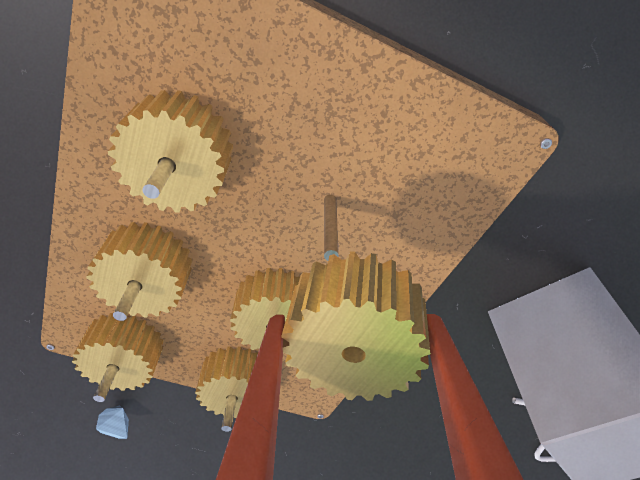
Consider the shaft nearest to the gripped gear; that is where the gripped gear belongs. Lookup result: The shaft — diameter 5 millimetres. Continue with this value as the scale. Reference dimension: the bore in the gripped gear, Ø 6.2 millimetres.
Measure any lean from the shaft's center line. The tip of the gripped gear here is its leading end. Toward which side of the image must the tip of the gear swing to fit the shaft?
Left

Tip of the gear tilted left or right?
Right

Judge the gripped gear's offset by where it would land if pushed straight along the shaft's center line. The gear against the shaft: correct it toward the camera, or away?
away

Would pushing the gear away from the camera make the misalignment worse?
No

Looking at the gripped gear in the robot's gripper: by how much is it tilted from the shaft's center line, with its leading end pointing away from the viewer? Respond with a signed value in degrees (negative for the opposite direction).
2.8

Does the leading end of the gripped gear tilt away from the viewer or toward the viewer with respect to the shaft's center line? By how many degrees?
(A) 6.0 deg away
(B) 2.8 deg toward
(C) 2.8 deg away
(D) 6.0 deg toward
C

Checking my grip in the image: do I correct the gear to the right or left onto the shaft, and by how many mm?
Left, 7.6 mm

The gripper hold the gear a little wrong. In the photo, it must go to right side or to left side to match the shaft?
Left side

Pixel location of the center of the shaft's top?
(331, 255)

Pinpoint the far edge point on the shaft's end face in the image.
(331, 261)

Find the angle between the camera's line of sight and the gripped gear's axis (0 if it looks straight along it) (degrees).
43.3

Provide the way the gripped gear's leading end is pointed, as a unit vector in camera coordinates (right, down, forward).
[0.13, -0.57, 0.81]

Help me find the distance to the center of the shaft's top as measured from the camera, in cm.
14.9 cm

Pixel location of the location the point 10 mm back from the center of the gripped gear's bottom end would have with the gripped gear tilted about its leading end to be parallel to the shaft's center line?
(360, 331)

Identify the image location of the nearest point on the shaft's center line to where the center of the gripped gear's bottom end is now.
(332, 309)

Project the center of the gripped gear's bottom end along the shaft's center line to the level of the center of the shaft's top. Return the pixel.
(353, 250)
